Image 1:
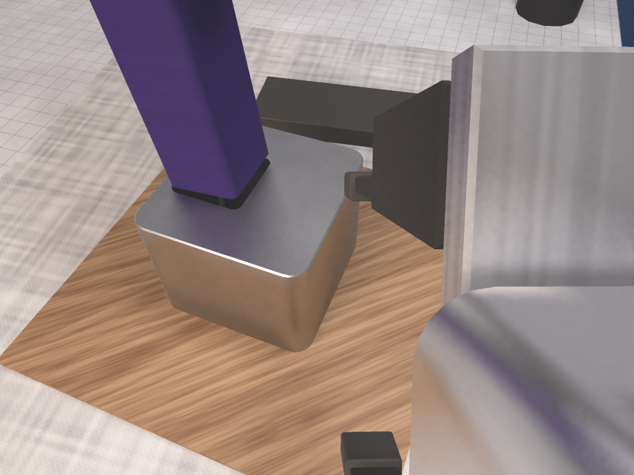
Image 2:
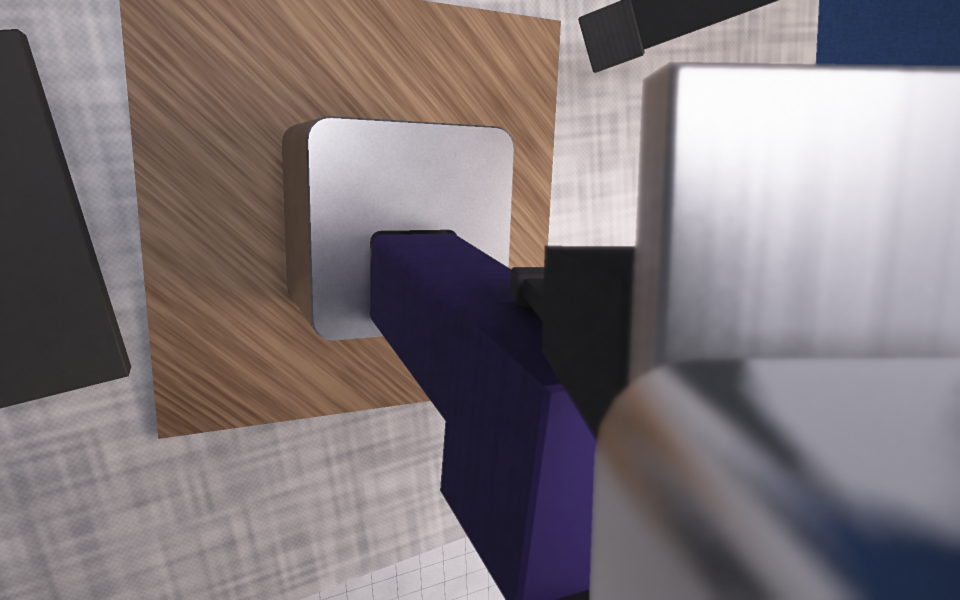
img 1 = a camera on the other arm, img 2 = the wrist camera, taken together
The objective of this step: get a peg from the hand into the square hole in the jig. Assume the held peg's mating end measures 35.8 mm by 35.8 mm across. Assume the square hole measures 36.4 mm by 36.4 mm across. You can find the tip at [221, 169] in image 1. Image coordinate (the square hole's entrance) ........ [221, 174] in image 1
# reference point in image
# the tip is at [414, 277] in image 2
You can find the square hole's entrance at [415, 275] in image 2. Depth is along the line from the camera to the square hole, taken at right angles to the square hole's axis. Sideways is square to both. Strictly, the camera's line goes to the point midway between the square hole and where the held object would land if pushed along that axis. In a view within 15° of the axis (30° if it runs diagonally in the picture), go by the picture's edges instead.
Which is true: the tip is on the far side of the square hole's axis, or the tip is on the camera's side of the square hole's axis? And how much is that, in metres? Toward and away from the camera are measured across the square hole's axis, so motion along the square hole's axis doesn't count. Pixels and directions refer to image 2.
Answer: 0.0006 m to the camera's side
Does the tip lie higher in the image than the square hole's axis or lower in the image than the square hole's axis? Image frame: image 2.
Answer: lower
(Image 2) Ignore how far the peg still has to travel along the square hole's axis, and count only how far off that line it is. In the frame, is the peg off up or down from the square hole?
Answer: down
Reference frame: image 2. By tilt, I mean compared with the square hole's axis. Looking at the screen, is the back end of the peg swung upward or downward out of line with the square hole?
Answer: downward
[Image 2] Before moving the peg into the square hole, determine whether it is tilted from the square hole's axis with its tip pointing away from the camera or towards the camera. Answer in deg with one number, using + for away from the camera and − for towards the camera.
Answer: -3.3
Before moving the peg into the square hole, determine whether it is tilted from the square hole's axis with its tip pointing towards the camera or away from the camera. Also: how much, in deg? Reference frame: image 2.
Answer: 3.3 degrees towards
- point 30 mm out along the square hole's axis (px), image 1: [211, 123]
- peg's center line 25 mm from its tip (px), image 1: [206, 126]
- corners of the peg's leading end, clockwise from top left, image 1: [209, 143], [268, 153], [235, 200], [173, 186]
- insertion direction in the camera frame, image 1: [0.01, 0.63, 0.77]
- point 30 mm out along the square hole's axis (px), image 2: [442, 290]
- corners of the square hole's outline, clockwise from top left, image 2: [370, 230], [458, 229], [455, 316], [370, 323]
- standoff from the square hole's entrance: 0.0021 m
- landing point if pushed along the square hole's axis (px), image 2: [412, 276]
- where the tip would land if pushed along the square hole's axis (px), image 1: [222, 173]
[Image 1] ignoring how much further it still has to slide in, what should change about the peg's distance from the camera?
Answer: make it closer
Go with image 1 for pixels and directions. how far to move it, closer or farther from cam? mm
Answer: closer, 0.9 mm
